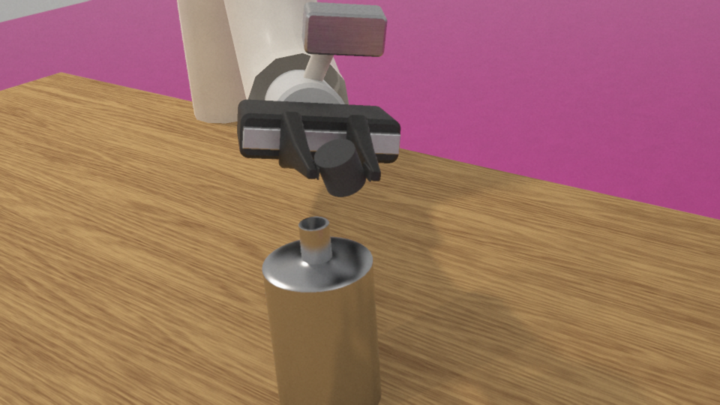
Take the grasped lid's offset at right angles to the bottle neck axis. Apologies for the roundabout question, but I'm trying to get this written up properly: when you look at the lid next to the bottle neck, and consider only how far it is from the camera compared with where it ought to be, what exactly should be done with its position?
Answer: Move it closer to the camera
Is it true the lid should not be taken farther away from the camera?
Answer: Yes
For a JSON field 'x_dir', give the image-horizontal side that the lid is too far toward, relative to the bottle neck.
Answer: right
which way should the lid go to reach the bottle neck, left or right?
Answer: left
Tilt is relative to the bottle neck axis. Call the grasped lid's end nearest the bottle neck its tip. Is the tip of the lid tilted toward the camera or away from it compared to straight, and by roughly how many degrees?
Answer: Away from the camera, 17°
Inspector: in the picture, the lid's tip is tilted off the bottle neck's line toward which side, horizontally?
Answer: Right
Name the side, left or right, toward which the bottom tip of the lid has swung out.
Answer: right
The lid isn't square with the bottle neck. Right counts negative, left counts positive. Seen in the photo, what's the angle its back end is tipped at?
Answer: 14°
